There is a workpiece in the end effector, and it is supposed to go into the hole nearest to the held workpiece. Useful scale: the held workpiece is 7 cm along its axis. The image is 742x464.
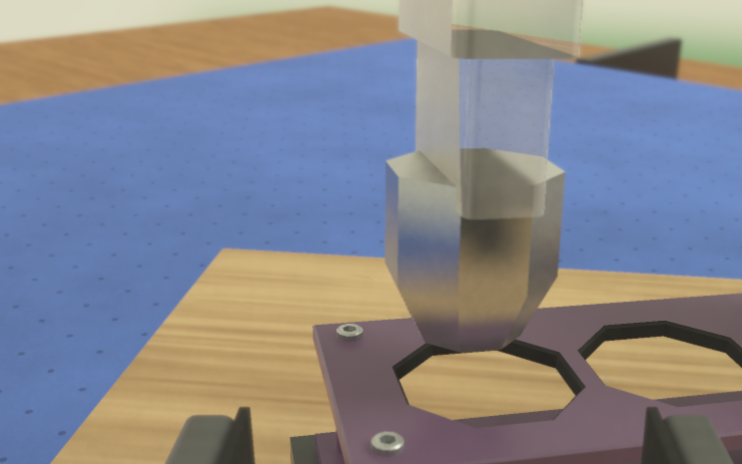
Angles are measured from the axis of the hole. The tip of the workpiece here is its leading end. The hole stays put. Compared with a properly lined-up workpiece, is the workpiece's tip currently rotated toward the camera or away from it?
The tip is rotated 3° toward the camera.
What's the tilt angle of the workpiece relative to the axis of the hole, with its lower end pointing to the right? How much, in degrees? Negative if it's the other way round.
1
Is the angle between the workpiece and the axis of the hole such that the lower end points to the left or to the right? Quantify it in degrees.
Right, 1 deg
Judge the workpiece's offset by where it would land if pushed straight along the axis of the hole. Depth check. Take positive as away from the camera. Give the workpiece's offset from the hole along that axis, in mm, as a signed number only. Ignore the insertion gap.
-2
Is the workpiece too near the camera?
Yes
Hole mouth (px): x=487, y=376
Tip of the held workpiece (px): x=467, y=331
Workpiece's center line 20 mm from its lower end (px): x=472, y=199
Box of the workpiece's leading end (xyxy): [417, 312, 518, 351]
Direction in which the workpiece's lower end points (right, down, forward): [-0.03, 0.93, 0.35]
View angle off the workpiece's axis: 67 deg
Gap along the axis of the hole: 9 mm
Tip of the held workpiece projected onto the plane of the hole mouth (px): x=465, y=382
